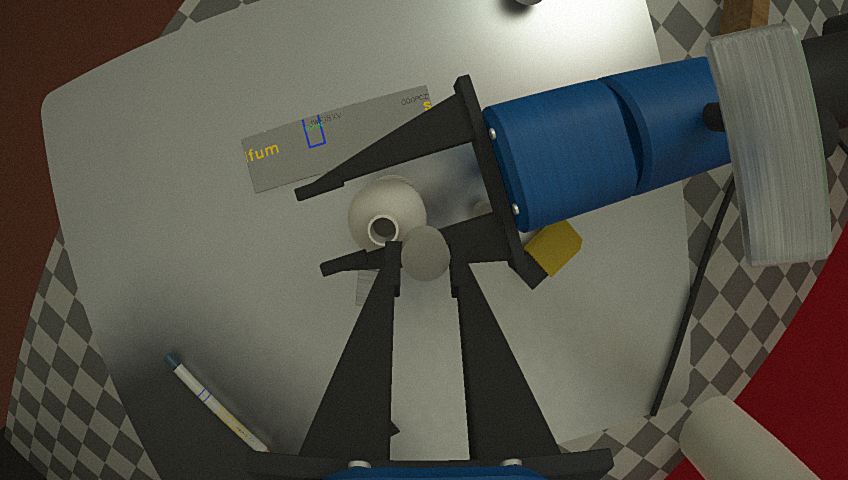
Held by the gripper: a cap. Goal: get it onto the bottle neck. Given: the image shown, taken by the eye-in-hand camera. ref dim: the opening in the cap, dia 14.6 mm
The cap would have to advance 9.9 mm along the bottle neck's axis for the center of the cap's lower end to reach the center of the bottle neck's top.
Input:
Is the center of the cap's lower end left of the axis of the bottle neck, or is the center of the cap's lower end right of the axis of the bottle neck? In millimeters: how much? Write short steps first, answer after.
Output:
Leading end at [423, 247], bottle neck at [383, 230]
Gap along the axis ≈ 9.9 mm
Pushed straight on, it lands at [422, 242]
Its miss has a component of 39.8 px right
Scale that way ≈ 2.32 px/mm
Offset = 39.8 / 2.32 = 17.2 mm
Final answer: 17.2 mm right
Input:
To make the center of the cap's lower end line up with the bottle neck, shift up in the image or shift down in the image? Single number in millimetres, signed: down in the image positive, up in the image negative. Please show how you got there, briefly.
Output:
Leading end at [423, 247], bottle neck at [383, 230]
Gap along the axis ≈ 9.9 mm
Pushed straight on, it lands at [422, 242]
Its miss has a component of 12.5 px down in the image
Scale that way ≈ 2.29 px/mm
Offset = 12.5 / 2.29 = 5.5 mm
Final answer: -5.5
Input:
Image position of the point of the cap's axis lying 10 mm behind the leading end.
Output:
[424, 252]
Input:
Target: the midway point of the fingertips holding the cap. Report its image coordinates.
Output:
[424, 248]
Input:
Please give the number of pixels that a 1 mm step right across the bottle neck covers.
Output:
2.3
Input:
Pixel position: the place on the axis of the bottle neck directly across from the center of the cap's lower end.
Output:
[381, 234]
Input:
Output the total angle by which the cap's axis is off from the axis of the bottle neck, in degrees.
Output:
0
